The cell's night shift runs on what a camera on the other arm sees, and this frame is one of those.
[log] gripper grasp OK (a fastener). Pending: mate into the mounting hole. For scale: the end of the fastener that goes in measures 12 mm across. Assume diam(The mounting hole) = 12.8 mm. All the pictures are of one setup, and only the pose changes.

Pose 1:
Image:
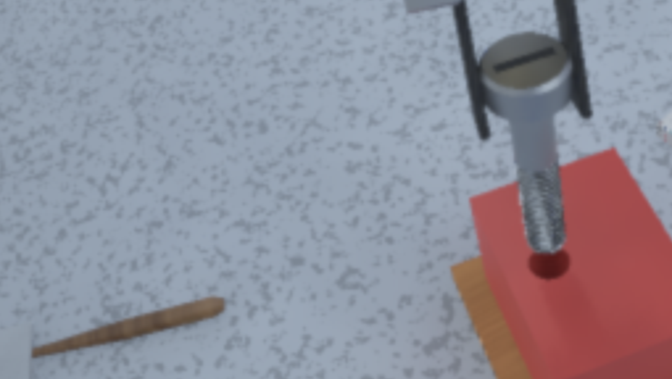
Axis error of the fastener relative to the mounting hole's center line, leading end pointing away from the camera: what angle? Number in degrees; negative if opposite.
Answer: 0

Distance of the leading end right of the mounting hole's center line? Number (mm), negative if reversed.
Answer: 0.0

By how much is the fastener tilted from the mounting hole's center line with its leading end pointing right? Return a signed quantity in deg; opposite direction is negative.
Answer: 0
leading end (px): (546, 238)

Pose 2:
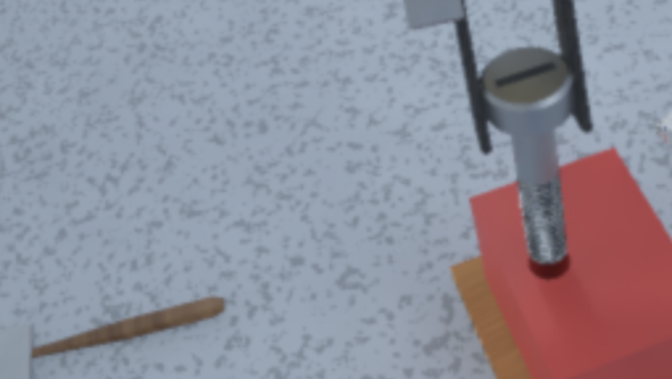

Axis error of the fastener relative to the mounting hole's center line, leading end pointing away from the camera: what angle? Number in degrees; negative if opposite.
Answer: 0

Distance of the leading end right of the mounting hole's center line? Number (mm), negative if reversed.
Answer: 0.0

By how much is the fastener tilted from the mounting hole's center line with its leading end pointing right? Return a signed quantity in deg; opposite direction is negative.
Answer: 0
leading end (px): (547, 248)

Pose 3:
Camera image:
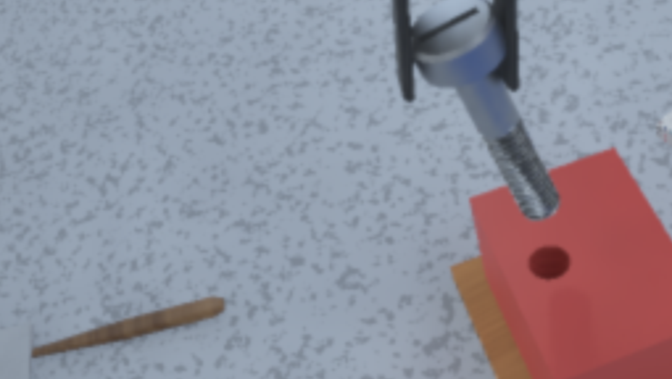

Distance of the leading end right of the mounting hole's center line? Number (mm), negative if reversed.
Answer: -0.2

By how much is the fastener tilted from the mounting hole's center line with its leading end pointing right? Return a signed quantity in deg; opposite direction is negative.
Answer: +14
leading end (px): (541, 205)
